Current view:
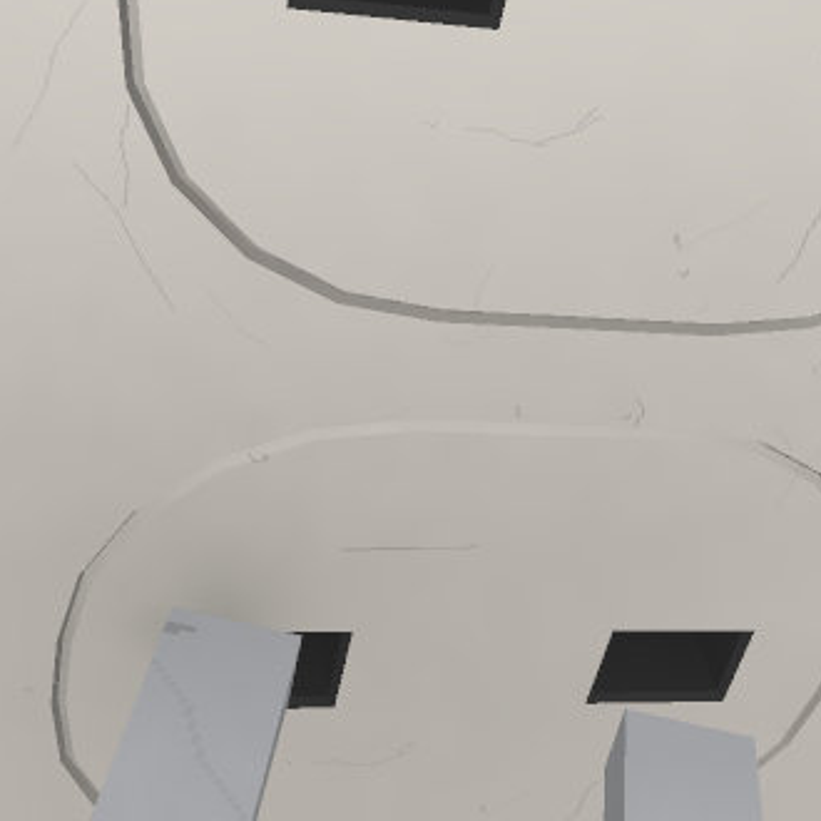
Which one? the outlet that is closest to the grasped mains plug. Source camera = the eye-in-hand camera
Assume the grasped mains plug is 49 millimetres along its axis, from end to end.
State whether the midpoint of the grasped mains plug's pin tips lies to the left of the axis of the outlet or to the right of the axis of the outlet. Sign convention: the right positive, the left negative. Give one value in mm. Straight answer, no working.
-1

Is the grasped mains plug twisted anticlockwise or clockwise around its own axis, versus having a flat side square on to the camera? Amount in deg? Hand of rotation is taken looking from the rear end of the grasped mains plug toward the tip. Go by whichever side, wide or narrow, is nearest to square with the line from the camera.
6° clockwise

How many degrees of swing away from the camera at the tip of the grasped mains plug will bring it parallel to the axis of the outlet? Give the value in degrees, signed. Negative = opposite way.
-10

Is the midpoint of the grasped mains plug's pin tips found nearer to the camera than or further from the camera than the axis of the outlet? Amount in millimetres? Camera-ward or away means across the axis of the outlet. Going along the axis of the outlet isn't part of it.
4 mm nearer

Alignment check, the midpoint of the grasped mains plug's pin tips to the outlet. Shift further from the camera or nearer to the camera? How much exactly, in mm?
4 mm further
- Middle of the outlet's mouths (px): (474, 669)
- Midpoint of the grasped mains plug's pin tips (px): (456, 694)
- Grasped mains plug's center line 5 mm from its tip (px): (445, 775)
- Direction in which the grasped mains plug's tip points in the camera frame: [0.10, -0.46, 0.88]
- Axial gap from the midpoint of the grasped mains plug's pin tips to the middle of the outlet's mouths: 4 mm
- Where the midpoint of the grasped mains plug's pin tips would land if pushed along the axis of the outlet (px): (441, 625)
